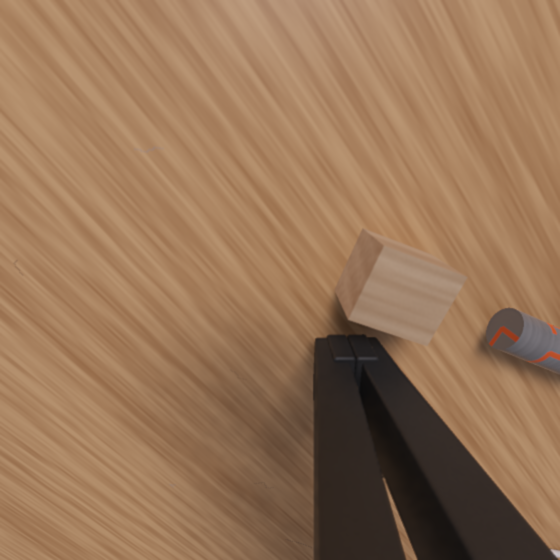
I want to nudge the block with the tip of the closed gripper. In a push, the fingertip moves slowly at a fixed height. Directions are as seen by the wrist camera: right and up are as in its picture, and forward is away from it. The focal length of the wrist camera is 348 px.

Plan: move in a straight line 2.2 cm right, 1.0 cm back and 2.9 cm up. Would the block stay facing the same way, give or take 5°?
No.
